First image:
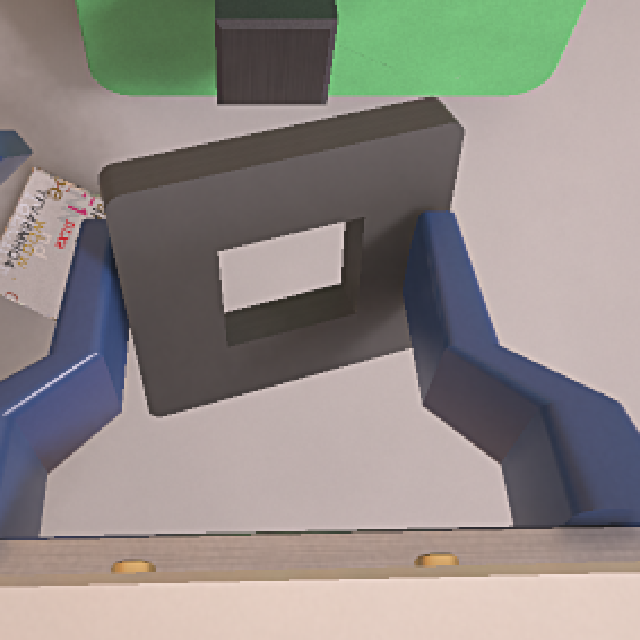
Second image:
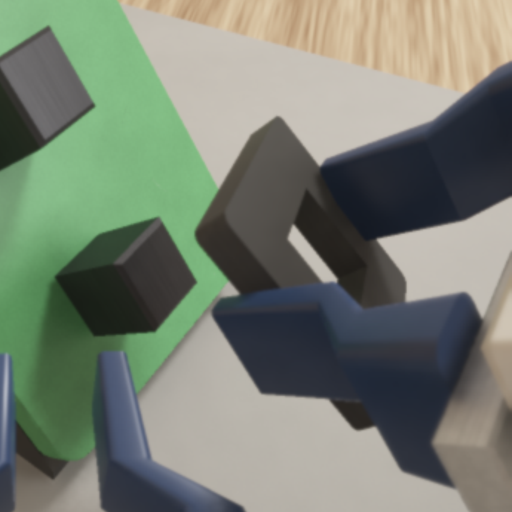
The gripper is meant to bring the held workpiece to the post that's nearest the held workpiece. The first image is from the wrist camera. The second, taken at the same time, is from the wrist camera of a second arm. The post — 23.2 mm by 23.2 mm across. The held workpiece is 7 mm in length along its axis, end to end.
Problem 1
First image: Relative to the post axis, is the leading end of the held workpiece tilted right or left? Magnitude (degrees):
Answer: left, 16°

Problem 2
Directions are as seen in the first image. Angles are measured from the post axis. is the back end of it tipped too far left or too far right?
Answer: right

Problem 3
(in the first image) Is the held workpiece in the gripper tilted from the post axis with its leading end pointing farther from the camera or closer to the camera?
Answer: farther

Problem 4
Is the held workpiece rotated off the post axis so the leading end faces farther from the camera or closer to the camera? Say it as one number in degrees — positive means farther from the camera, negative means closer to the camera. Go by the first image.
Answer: +11

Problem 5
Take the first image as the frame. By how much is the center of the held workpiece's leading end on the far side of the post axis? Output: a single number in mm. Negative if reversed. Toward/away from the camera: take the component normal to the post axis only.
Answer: +4.9
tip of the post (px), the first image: (274, 69)
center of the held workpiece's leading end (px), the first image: (278, 253)
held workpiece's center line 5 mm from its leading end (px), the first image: (288, 274)
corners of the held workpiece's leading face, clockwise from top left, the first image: (94, 165), (443, 92), (408, 315), (143, 386)
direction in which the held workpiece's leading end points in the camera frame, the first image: [-0.28, -0.62, 0.74]
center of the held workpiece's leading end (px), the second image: (299, 268)
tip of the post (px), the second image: (161, 272)
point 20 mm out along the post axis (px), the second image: (219, 262)
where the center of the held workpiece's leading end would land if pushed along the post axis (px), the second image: (168, 288)
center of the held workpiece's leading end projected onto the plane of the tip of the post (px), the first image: (271, 87)
